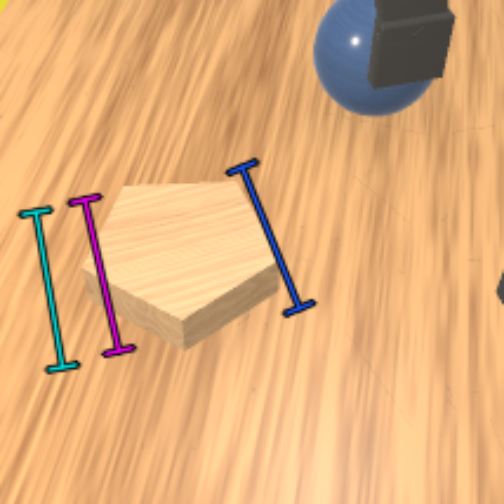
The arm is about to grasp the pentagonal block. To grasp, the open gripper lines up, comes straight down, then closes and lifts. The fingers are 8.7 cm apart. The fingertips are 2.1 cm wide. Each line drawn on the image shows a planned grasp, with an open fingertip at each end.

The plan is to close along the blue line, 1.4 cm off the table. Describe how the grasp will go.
It's held firmly, and lifts cleanly.
